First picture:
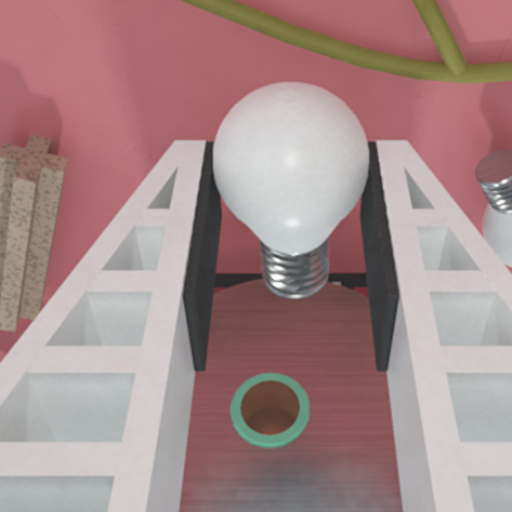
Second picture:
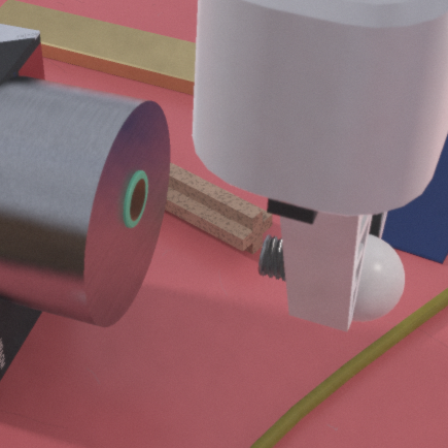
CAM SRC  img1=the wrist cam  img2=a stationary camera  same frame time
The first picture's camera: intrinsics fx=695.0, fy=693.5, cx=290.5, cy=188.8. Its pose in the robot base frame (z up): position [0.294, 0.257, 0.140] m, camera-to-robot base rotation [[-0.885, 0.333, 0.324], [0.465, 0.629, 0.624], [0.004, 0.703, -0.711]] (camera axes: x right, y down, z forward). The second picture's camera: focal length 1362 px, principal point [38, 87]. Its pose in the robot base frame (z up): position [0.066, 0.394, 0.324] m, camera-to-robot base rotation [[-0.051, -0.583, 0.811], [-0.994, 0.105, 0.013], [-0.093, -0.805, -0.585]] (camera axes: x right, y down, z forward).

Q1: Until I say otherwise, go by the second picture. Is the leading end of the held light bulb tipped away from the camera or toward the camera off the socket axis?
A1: Toward
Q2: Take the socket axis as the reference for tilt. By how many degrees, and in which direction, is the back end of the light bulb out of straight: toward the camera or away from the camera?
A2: 2.7°, away from the camera
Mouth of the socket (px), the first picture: [270, 406]
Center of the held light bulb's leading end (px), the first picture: [295, 274]
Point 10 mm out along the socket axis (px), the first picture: [269, 382]
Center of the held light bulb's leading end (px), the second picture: [263, 254]
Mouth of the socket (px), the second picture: [137, 199]
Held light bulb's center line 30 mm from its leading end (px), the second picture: [373, 280]
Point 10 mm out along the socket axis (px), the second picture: [171, 207]
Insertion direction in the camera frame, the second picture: [-0.90, -0.18, 0.39]
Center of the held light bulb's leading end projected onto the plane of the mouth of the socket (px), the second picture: [132, 223]
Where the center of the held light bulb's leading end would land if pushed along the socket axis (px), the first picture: [294, 386]
